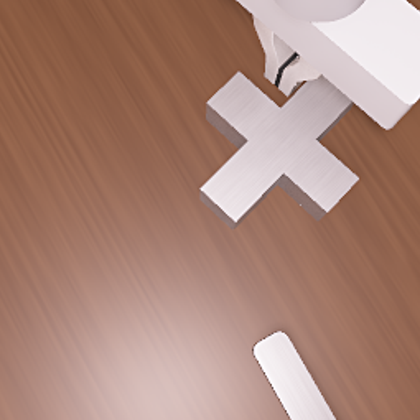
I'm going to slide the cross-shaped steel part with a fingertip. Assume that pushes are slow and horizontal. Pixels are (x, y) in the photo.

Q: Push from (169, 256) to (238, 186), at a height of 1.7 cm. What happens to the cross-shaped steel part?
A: It slides along with almost no turn.
